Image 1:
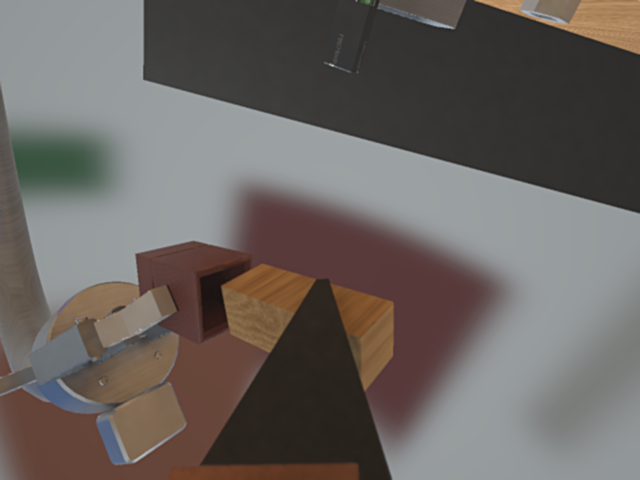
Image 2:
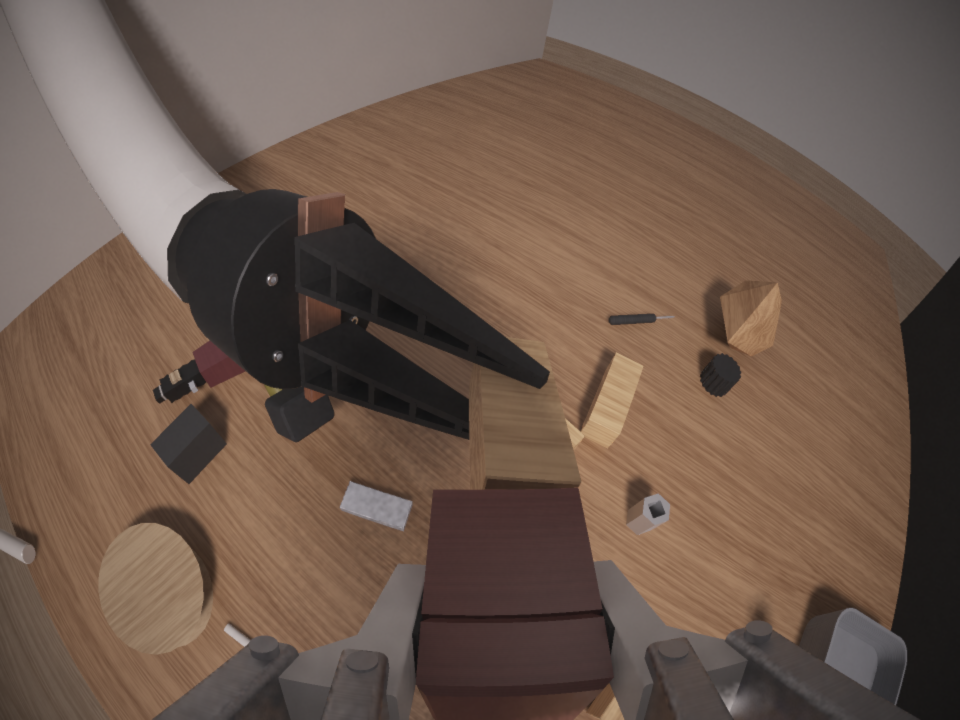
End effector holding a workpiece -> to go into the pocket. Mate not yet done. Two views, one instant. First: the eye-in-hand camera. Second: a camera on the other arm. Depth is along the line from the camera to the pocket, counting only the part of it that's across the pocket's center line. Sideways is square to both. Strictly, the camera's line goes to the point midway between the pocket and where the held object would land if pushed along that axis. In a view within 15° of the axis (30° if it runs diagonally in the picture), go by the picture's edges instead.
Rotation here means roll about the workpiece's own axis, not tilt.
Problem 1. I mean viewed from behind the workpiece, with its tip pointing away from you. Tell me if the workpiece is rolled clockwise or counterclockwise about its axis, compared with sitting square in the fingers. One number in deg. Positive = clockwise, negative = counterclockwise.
0
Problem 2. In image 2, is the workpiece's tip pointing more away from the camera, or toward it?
toward
